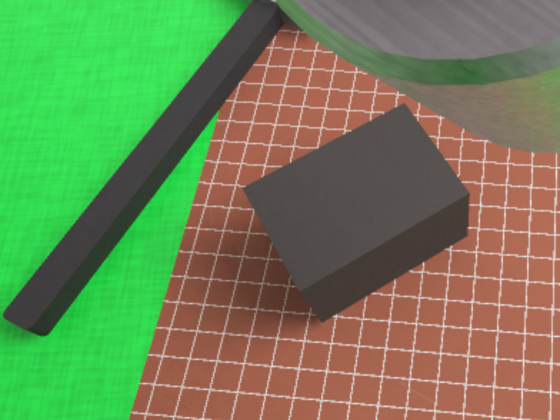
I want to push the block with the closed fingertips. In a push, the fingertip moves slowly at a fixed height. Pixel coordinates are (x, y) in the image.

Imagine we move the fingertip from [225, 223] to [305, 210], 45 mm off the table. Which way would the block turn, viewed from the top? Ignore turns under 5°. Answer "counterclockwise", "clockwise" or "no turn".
no turn
